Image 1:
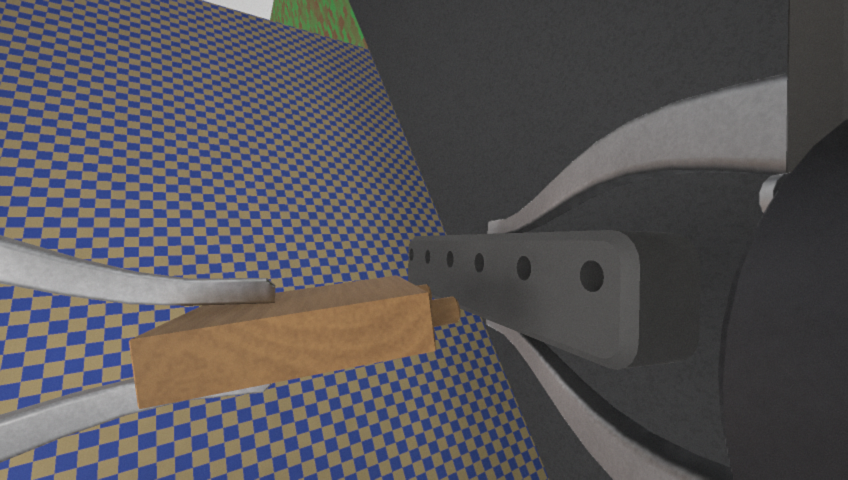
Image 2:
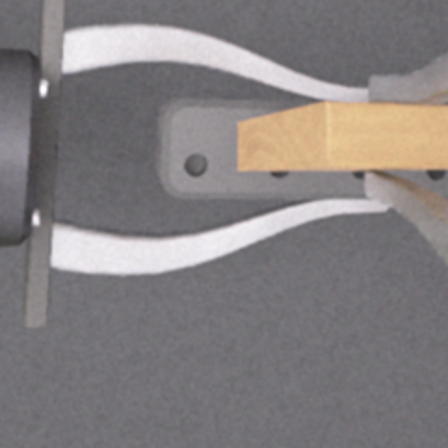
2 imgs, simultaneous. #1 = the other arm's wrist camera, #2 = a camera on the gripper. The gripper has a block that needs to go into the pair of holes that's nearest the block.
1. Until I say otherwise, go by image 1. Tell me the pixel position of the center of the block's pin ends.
(441, 300)
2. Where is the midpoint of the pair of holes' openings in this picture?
(553, 271)
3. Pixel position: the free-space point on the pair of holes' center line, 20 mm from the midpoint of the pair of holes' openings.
(486, 272)
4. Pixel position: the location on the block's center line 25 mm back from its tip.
(347, 316)
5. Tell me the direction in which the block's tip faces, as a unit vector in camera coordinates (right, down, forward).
[0.97, -0.12, 0.23]
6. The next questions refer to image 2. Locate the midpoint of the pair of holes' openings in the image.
(238, 166)
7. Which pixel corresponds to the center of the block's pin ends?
(300, 148)
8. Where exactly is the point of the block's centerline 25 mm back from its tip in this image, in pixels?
(340, 144)
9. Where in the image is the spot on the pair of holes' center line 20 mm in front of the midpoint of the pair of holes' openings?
(252, 175)
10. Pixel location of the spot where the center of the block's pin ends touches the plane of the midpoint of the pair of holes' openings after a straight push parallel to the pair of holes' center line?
(277, 139)
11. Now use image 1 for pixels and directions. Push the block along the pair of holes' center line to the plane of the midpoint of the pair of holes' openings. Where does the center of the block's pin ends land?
(525, 297)
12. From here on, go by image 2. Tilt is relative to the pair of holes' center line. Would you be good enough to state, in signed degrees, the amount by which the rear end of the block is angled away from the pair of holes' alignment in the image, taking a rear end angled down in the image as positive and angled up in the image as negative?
-7.9°
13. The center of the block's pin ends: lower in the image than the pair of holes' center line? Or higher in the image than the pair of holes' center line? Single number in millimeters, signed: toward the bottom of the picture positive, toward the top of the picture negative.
-8.0
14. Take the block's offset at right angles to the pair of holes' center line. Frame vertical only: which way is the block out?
Toward the top
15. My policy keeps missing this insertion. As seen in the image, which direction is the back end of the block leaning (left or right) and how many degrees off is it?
Right, 6.9 degrees
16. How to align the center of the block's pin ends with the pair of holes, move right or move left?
Left
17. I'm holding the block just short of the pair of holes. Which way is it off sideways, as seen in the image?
Right.
